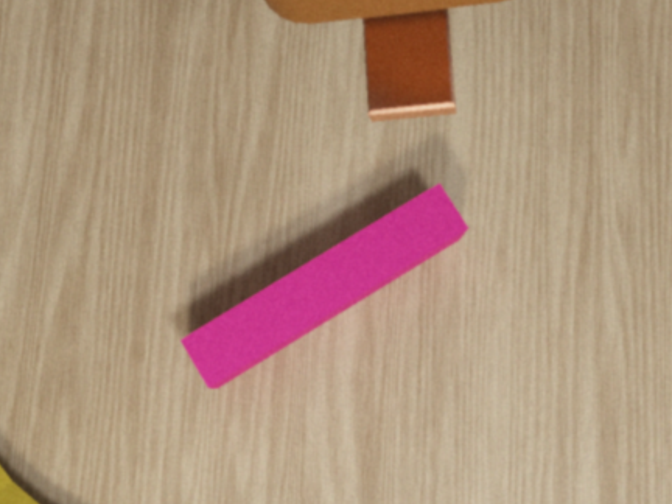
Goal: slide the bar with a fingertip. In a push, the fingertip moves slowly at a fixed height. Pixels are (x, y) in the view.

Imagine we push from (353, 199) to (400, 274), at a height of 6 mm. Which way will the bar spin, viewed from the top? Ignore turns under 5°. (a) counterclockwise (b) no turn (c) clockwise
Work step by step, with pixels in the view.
In the view, it goes mostly down.
The center of mass is at (326, 287).
The push's line passes right of the center of mass.
Pushing down, right of the center of mass, turns it clockwise.
Answer: c
